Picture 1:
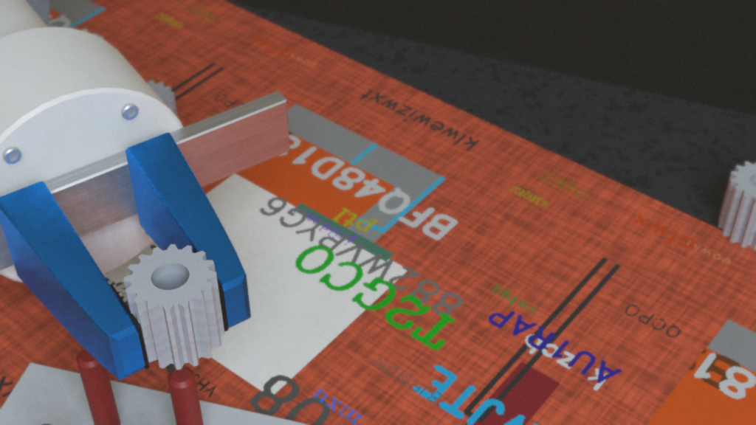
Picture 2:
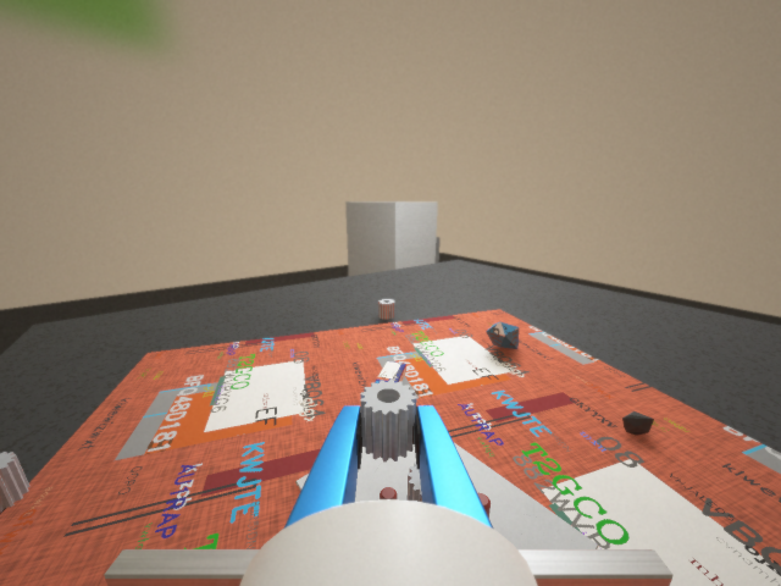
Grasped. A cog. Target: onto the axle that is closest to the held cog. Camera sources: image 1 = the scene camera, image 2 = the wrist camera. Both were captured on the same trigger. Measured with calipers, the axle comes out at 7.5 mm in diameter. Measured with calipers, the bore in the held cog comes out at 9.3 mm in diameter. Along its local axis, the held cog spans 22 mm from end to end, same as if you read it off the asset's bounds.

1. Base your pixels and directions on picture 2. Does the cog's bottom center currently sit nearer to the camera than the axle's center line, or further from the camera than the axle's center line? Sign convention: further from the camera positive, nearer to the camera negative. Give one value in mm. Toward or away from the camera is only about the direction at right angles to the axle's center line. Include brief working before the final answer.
Picture 2: bottom at [388, 440], axle at [388, 492]
Picture 1: bottom at [180, 335], axle at [180, 375]
Let g be the gap along the axis, d the offset away from picture 2's camera, and s the offset to the right in picture 2
s ≈ 0.0 mm
In picture 2 it looks 18.5 mm out along the axis: 0.64 g + 0.77 d = 18.5
In picture 1 it looks 9.9 mm out along the axis: 0.65 g - 0.72 d - 0.24 s = 9.9
Solving: g = 21.8 mm, d = 5.9 mm
Final answer: 5.9
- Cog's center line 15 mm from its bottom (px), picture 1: [173, 295]
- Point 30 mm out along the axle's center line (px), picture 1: [166, 300]
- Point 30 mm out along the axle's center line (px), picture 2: [388, 434]
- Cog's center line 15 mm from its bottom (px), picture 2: [388, 410]
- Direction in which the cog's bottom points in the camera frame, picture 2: [0.00, 0.96, 0.29]
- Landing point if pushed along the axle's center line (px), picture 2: [388, 480]
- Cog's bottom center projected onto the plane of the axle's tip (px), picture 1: [190, 389]
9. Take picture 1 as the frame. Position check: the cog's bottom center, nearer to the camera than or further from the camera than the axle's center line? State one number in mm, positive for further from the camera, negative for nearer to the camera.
-5.6
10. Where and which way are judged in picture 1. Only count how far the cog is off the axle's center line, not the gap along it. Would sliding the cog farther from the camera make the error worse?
No
